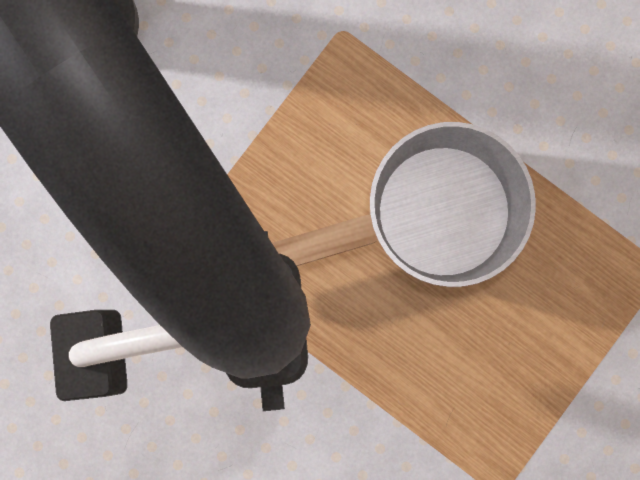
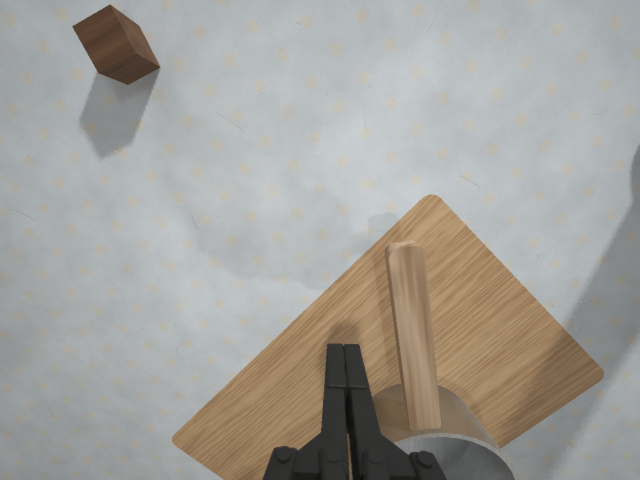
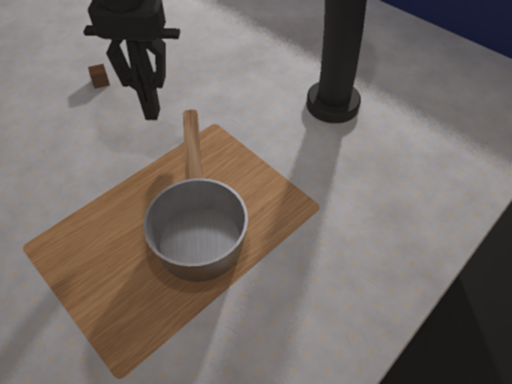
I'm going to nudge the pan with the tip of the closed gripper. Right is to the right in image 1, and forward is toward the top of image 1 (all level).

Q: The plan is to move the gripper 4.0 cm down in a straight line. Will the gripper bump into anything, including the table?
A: No.
